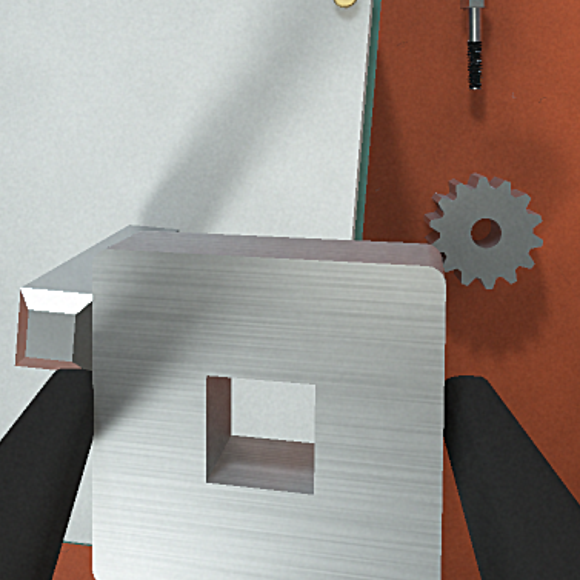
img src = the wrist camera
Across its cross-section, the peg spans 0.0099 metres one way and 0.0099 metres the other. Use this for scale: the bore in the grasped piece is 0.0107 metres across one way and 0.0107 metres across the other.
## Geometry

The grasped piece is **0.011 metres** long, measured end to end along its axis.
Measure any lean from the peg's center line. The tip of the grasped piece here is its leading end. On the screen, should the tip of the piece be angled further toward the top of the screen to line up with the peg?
No
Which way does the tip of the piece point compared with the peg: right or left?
Right
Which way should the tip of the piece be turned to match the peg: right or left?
Left
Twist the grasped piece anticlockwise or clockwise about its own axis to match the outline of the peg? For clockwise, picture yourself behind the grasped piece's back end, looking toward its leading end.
clockwise
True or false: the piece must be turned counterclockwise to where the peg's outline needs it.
False
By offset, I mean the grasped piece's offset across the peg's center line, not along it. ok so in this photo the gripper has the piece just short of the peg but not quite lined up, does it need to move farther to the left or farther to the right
farther to the left
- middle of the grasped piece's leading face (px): (279, 392)
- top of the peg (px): (50, 335)
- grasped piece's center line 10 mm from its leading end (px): (261, 431)
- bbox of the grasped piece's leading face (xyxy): [130, 229, 442, 565]
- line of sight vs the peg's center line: 25.2°
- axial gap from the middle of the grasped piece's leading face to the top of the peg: 7.9 mm
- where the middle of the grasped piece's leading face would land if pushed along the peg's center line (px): (282, 368)
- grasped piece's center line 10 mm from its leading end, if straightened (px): (272, 429)
